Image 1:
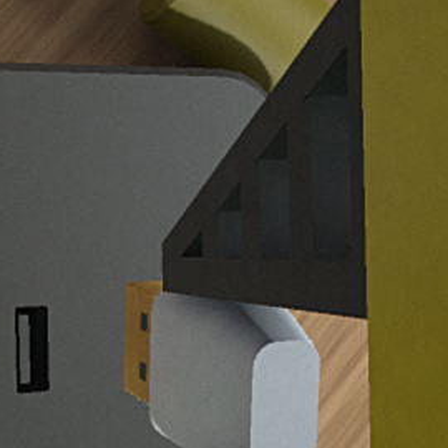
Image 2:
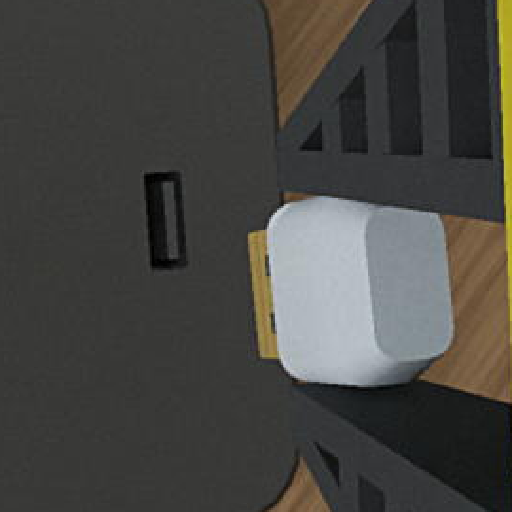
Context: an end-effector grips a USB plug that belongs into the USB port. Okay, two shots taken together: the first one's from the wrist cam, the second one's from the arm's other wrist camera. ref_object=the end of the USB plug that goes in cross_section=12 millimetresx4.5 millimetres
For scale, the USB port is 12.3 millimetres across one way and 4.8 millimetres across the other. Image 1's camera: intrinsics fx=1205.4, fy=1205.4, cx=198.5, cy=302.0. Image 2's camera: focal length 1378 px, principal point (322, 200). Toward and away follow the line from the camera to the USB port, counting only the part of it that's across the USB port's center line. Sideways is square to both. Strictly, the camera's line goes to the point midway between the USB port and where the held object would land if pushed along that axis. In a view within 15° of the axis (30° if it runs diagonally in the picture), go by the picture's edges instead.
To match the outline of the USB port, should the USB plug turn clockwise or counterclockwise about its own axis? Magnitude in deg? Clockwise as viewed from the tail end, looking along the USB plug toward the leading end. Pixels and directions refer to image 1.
0.0 degrees

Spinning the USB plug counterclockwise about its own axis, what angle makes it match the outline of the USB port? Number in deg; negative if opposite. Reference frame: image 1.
0.0

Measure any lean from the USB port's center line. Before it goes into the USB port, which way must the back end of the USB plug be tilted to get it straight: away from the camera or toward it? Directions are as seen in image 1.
The back end must be tilted 3.1° toward the camera.

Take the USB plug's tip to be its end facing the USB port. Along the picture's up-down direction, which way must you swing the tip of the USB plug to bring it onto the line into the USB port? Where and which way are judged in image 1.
Downward
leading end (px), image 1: (142, 334)
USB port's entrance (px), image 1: (32, 349)
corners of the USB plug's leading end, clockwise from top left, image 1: (124, 281), (162, 279), (160, 386), (122, 389)
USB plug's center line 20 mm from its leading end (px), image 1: (223, 376)
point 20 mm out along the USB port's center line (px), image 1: (76, 370)
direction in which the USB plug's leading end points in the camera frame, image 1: [-0.42, -0.17, 0.89]
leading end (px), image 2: (275, 293)
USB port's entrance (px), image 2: (165, 220)
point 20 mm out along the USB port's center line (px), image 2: (214, 221)
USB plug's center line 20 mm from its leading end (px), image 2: (351, 287)
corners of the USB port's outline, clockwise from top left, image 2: (143, 173), (180, 170), (187, 268), (150, 271)
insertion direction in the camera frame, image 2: [-0.37, 0.01, 0.93]
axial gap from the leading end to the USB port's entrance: 40.8 mm
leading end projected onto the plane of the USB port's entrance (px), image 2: (162, 276)
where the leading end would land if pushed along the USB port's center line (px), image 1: (37, 300)

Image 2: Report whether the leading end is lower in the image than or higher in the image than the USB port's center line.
lower
